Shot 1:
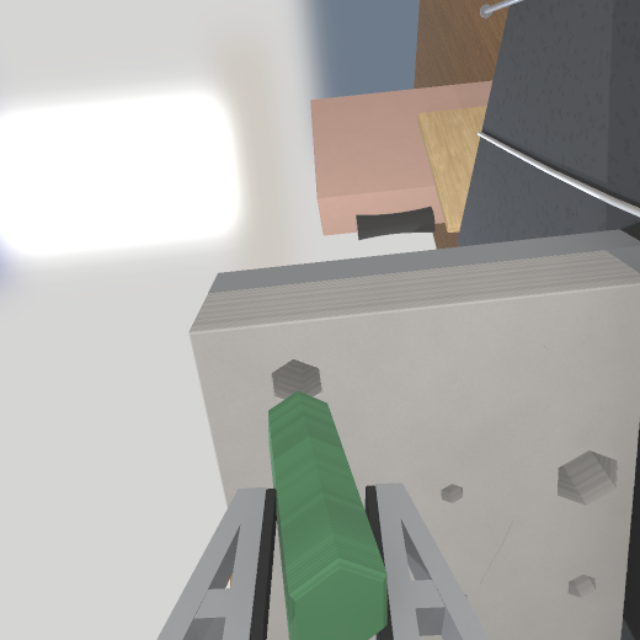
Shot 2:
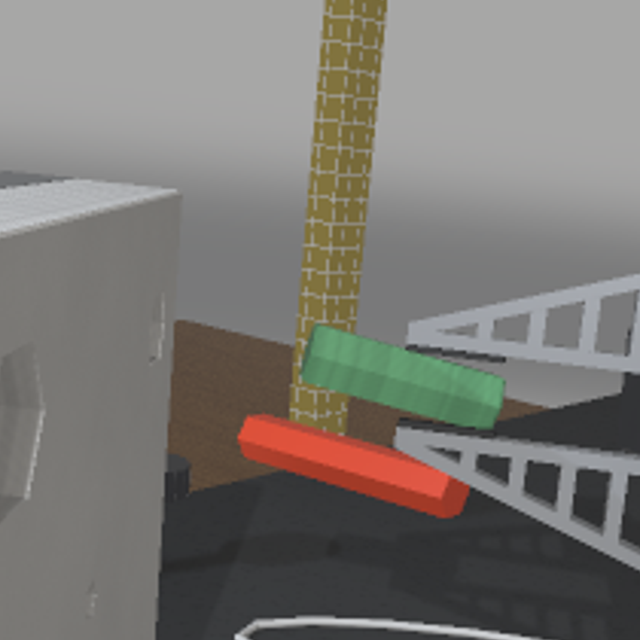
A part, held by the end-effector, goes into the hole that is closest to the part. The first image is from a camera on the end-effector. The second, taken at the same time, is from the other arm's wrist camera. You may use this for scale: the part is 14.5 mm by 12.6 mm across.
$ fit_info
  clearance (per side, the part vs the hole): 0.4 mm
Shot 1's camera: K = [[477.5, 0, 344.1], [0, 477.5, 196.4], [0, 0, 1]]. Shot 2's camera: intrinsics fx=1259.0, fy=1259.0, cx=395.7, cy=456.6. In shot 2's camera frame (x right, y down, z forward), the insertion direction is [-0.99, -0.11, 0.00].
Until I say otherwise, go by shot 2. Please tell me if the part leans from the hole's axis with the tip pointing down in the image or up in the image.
Up
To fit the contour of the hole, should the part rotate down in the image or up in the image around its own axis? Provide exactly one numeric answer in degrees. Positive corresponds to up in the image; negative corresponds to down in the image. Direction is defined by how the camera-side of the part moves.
-6
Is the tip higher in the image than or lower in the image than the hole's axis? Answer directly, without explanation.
Lower
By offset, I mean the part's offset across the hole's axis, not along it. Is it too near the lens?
No
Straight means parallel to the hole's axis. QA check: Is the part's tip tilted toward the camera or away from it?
The tip is tilted 11° toward the camera.
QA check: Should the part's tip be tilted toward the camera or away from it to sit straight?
The tip should be tilted 11° away from the camera.
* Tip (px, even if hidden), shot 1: [298, 421]
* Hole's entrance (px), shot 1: [296, 383]
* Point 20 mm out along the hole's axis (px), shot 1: [292, 437]
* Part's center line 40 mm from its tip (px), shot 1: [334, 590]
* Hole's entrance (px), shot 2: [157, 328]
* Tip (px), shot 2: [307, 351]
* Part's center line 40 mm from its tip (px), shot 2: [480, 400]
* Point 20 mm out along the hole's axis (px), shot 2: [254, 339]
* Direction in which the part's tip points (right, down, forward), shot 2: [-0.95, -0.26, -0.20]
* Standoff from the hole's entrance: 30.1 mm
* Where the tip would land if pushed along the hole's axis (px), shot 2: [168, 336]
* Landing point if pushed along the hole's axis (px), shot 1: [304, 341]
